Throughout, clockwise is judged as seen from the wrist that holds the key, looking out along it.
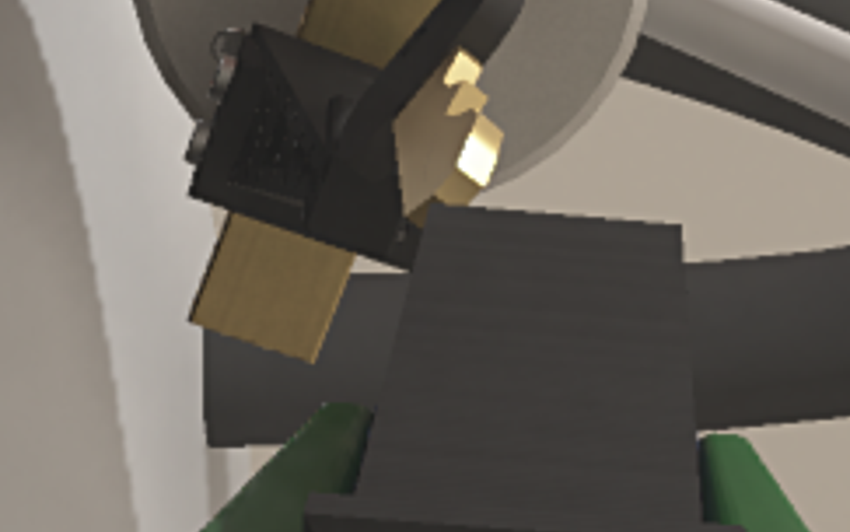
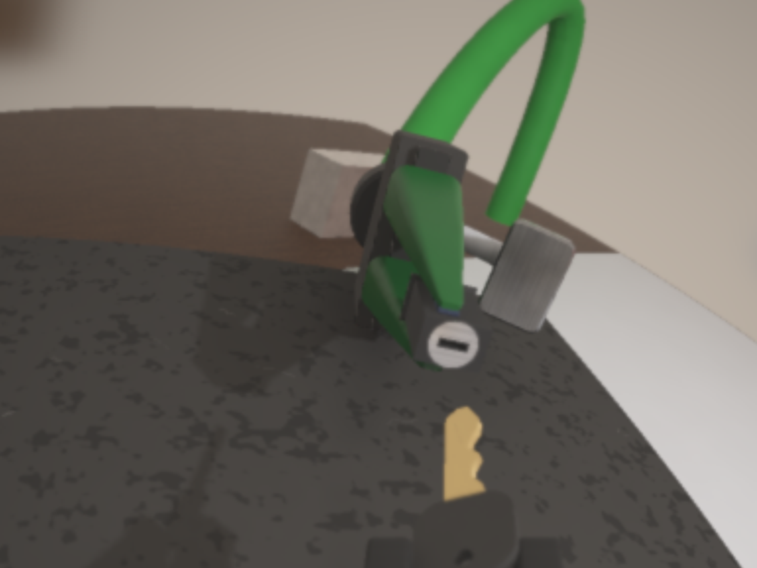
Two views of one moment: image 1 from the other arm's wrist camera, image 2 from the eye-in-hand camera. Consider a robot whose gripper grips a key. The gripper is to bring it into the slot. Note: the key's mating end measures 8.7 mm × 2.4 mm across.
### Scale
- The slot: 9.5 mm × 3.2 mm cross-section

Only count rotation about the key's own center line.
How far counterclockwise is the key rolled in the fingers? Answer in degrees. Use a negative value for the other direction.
18
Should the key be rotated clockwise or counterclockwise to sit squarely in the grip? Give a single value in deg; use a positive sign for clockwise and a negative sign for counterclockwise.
18
